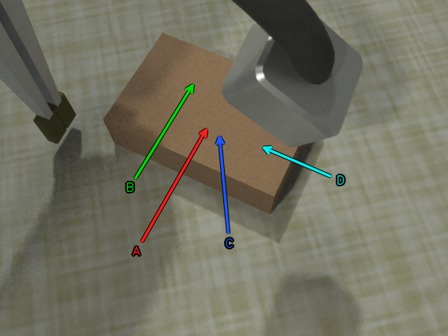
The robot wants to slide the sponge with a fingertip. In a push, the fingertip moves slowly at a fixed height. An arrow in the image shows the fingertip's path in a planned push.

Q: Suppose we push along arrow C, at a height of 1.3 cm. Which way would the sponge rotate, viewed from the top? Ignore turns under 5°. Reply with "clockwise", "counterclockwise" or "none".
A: counterclockwise
